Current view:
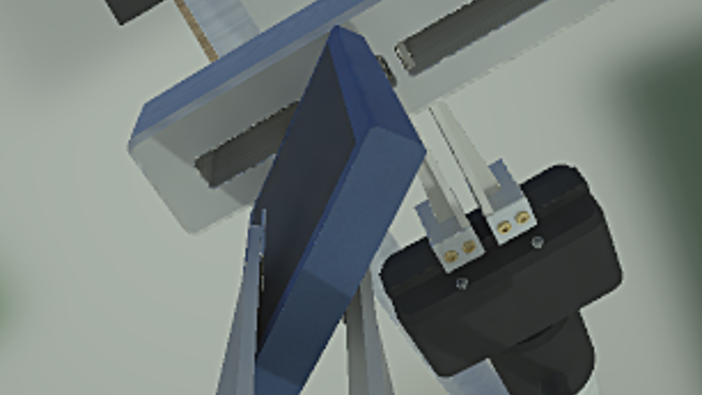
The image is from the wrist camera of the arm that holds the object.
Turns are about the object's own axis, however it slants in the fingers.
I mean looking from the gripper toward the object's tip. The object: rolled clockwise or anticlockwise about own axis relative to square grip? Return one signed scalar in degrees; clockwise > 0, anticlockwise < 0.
+19.7

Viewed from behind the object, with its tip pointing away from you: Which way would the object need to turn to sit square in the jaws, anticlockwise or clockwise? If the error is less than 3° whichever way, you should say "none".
anticlockwise

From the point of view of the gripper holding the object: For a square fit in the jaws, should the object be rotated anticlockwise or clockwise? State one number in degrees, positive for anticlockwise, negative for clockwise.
+19.7
